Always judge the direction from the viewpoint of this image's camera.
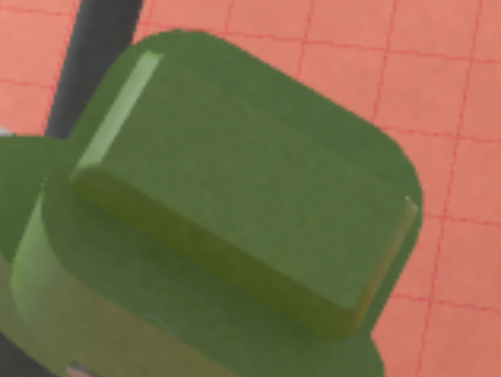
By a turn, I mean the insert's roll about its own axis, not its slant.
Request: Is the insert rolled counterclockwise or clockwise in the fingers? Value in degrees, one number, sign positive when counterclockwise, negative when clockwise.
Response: -16

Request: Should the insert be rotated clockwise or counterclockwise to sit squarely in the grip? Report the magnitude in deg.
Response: Counterclockwise, 16°
